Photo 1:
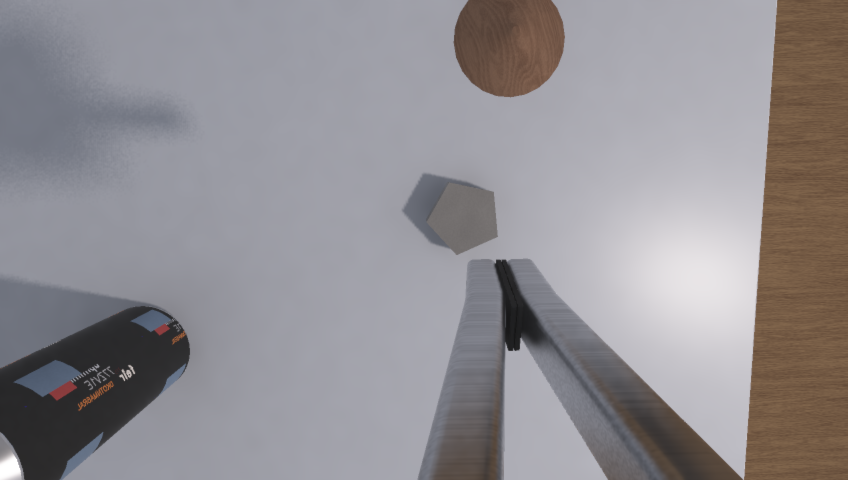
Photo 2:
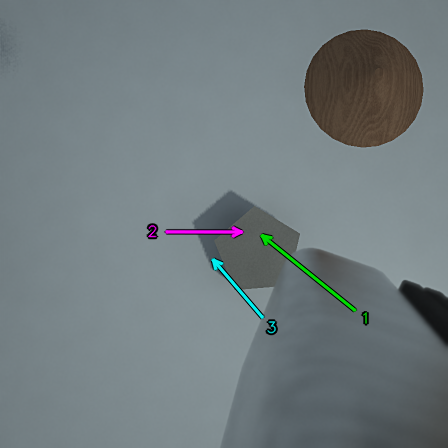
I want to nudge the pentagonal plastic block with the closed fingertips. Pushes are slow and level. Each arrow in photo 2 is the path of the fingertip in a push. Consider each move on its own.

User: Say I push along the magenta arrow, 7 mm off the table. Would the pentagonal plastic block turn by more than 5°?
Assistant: Yes.

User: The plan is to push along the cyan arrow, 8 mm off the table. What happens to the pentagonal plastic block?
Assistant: It slides, and turns clockwise by about 45° (seen from above).
